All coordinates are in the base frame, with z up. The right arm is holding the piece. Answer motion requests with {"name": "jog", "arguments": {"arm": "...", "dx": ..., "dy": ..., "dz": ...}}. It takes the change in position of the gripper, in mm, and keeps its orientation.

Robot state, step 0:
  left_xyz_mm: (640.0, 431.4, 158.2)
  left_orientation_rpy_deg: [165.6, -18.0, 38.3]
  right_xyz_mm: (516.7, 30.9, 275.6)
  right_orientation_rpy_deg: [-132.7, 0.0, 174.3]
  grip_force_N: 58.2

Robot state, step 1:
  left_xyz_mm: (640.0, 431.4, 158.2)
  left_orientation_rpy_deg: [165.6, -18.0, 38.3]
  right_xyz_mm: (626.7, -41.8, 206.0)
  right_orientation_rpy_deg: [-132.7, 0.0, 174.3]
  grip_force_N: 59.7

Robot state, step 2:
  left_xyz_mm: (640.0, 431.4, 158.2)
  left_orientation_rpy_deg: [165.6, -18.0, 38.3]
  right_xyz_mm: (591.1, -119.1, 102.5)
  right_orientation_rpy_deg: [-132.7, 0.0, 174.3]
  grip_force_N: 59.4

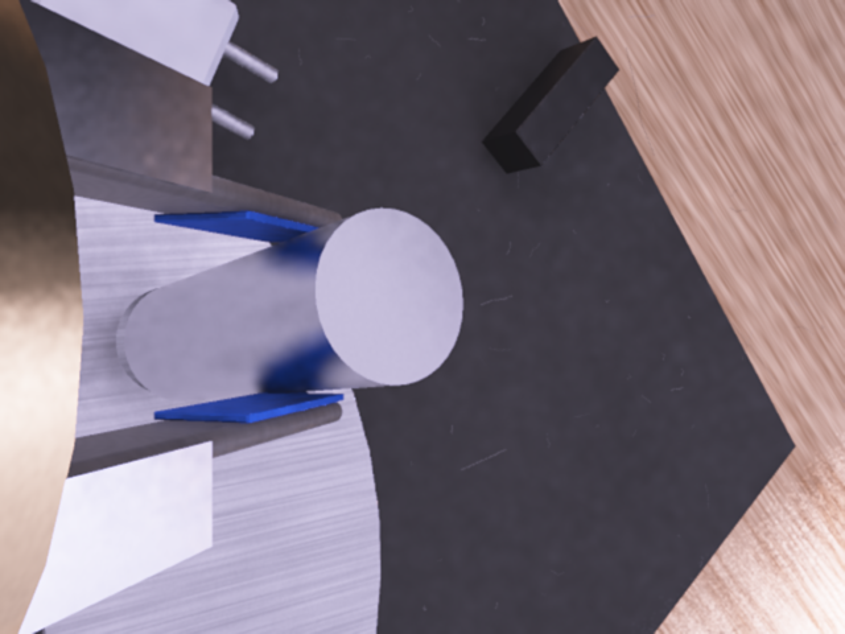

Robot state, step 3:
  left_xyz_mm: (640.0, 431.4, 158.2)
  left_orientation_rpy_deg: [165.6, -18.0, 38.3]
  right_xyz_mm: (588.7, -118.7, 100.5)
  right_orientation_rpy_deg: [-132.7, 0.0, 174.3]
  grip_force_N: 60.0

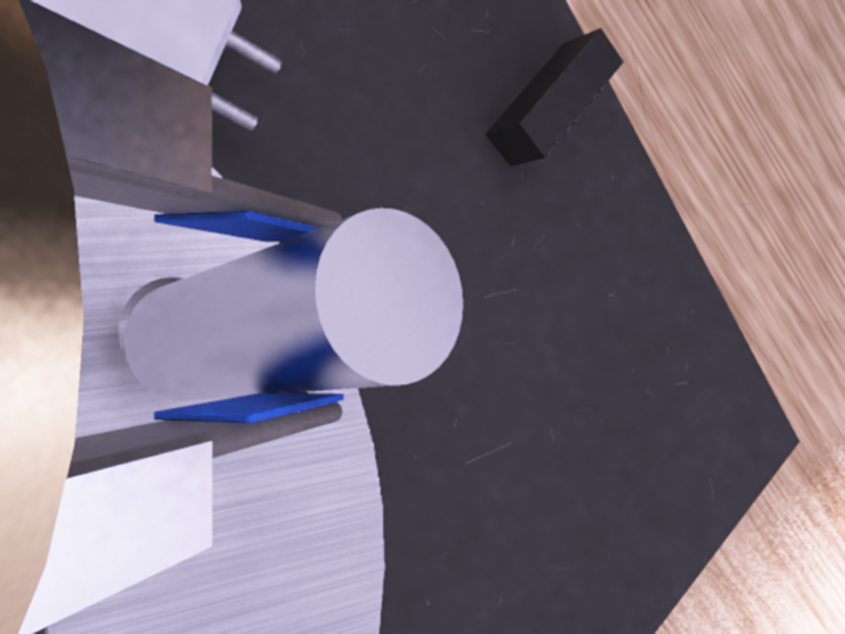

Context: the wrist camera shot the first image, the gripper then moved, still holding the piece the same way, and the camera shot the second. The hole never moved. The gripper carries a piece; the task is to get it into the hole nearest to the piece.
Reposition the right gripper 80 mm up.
{"name": "jog", "arguments": {"arm": "right", "dx": 0.0, "dy": 0.0, "dz": 80.0}}
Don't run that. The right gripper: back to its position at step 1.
{"name": "jog", "arguments": {"arm": "right", "dx": 38.0, "dy": 76.9, "dz": 105.5}}
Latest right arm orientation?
[-132.7, 0.0, 174.3]
